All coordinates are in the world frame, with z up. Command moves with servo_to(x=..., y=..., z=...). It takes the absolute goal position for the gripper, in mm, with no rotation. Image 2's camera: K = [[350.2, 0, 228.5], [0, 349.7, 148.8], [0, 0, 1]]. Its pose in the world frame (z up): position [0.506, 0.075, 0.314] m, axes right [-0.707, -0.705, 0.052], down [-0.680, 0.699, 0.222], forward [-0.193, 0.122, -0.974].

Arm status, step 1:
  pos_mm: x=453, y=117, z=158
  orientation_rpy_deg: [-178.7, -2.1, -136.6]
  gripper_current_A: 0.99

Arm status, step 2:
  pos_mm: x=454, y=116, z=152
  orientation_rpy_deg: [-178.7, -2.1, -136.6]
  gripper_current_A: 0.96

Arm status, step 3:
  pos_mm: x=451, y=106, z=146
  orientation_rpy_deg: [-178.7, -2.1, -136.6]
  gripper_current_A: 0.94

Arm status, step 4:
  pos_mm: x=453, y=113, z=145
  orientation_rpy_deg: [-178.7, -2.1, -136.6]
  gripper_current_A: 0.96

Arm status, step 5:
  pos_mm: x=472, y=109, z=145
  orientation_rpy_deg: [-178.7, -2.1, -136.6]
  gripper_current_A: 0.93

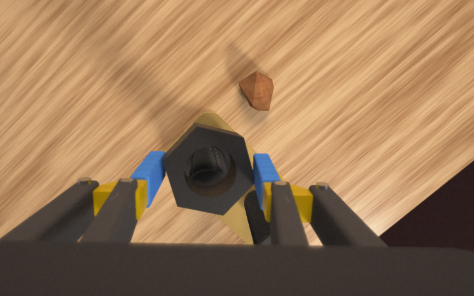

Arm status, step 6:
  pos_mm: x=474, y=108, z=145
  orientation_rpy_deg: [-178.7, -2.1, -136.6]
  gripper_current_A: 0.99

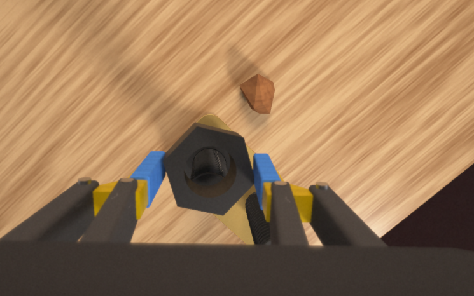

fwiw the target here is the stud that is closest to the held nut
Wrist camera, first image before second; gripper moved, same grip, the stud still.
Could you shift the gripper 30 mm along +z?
servo_to(x=474, y=108, z=175)
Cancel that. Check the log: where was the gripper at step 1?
x=453, y=117, z=158
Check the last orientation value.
[-178.7, -2.1, -136.6]
